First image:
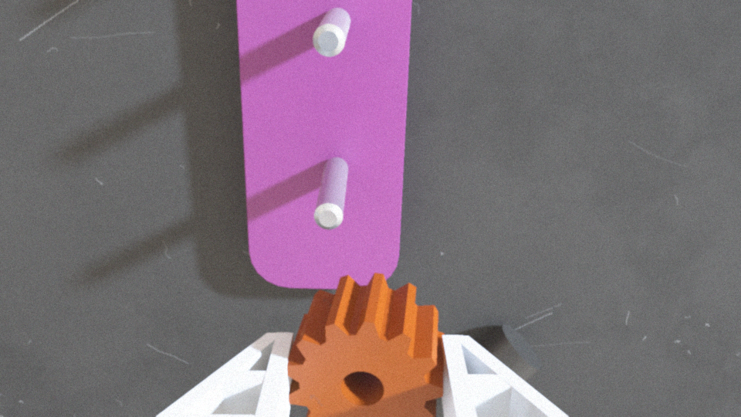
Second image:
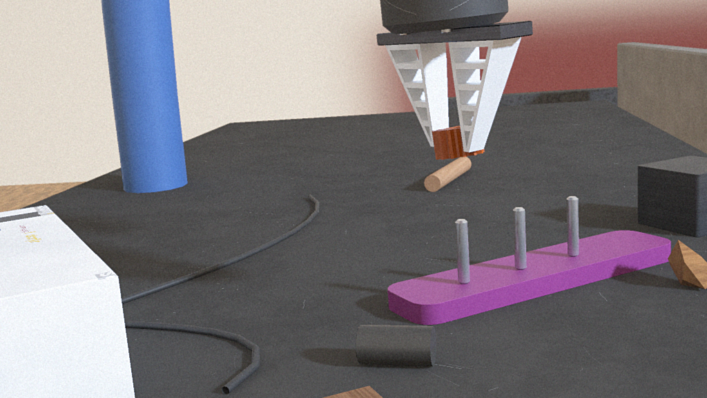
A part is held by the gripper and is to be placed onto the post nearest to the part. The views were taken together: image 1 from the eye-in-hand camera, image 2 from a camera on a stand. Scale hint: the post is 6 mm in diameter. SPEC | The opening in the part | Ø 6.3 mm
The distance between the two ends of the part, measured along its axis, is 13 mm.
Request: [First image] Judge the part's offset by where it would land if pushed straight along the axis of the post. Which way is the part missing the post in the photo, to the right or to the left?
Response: It's missing it to the right.
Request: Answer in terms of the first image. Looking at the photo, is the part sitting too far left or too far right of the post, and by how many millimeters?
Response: Too far right, 9.8 mm
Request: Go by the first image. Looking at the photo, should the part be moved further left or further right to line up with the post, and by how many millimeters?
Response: Further left, 9.8 mm
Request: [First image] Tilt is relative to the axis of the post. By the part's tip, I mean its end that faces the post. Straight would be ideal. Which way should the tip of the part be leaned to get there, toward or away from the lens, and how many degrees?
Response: Away from the lens, 2.5°
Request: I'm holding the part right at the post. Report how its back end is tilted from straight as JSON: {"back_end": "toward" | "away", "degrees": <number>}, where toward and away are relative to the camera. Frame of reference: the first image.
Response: {"back_end": "away", "degrees": 2.5}
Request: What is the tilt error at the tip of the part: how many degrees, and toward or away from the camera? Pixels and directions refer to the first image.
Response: 2.5° toward the camera
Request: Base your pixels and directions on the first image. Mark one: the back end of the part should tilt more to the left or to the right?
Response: right
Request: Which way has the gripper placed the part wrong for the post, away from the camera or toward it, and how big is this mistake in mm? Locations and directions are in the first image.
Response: Away from the camera, 4.9 mm.
